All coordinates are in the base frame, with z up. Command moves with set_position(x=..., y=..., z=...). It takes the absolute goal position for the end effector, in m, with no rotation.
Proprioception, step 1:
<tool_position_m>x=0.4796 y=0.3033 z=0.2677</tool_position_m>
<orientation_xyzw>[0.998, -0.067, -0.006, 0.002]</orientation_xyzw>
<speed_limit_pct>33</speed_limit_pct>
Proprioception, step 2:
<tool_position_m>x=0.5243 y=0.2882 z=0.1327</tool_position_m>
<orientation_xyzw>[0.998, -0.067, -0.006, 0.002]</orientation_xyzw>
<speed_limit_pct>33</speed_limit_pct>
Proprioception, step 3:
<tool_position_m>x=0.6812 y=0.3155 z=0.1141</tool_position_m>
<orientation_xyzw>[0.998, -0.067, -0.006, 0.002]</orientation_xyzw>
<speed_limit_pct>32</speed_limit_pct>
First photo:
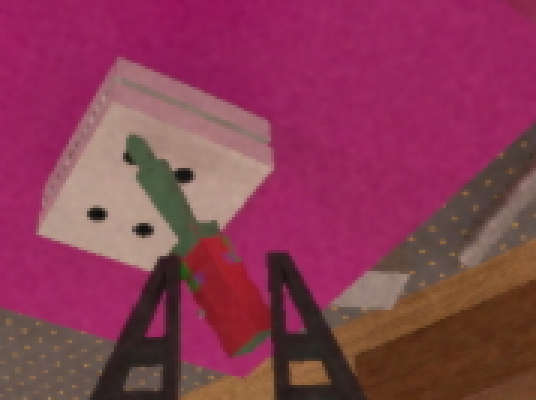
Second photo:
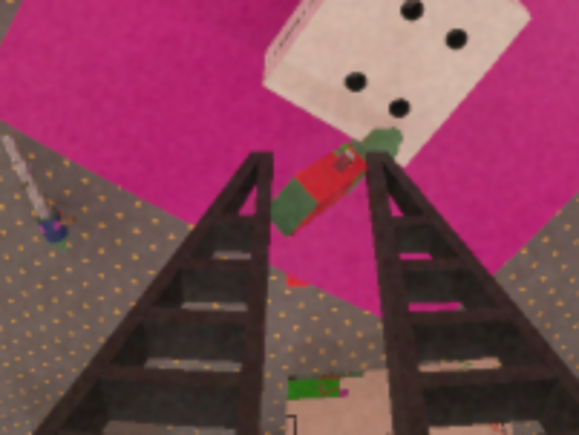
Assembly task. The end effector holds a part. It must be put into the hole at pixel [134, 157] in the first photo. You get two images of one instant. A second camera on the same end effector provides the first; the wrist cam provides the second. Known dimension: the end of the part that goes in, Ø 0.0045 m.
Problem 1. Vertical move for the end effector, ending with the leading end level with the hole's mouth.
set_position(x=0.6812, y=0.3155, z=0.1134)

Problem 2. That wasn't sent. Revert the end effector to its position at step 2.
set_position(x=0.5243, y=0.2882, z=0.1327)
